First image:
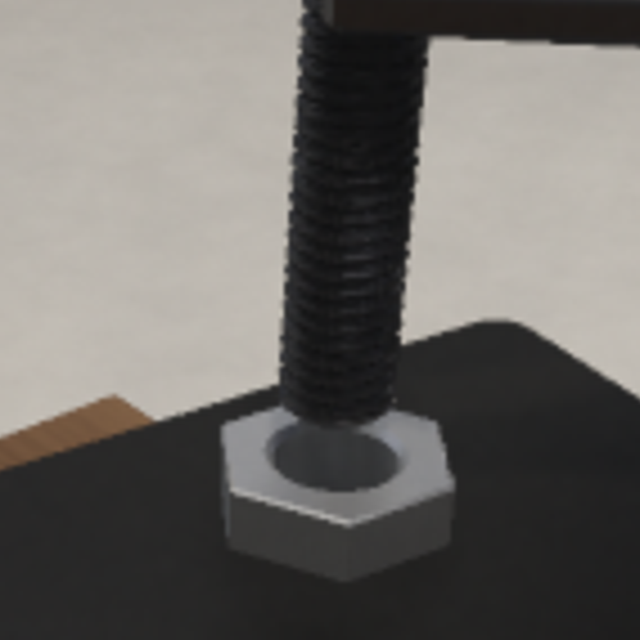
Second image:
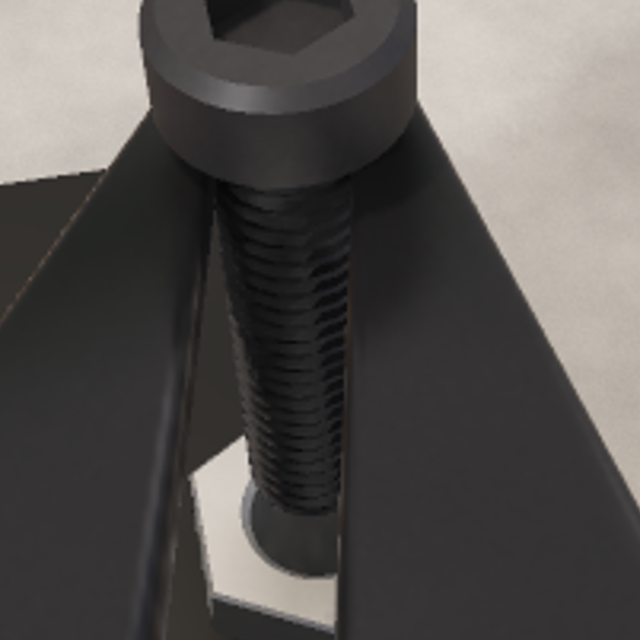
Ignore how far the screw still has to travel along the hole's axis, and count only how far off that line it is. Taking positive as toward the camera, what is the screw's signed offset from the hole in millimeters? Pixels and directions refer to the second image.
-1 mm

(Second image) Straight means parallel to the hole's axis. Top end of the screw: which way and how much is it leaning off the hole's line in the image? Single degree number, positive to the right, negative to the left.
-2°

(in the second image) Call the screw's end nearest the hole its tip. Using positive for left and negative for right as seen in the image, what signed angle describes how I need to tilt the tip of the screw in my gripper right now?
2°
